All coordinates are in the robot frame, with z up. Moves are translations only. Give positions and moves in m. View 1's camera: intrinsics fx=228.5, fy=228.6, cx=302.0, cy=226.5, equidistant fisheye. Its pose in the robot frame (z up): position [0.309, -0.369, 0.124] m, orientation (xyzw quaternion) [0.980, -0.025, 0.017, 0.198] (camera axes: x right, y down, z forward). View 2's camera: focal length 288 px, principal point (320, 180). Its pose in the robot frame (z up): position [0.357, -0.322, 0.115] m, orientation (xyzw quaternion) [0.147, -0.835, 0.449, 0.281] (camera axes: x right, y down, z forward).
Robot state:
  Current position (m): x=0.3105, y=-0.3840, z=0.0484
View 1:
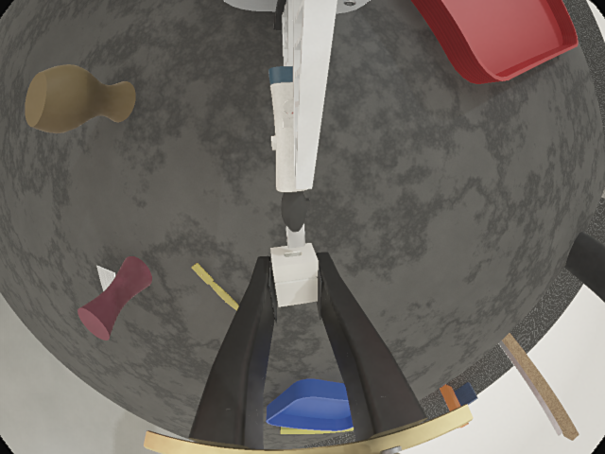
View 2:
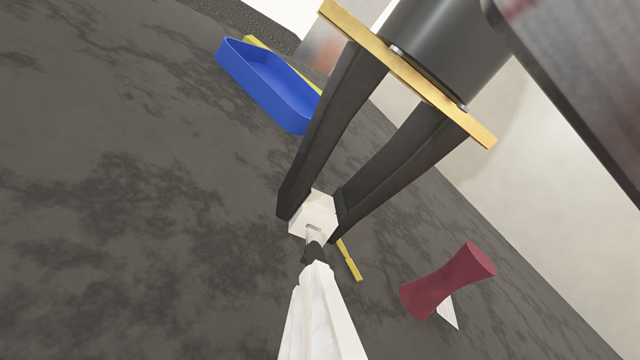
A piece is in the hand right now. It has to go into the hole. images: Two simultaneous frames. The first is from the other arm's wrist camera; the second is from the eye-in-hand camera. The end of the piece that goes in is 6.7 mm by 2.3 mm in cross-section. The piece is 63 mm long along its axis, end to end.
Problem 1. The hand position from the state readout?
x=0.3105, y=-0.3840, z=0.0484

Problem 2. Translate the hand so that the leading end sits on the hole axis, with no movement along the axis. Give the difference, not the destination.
x=-0.0015, y=0.0002, z=-0.0018
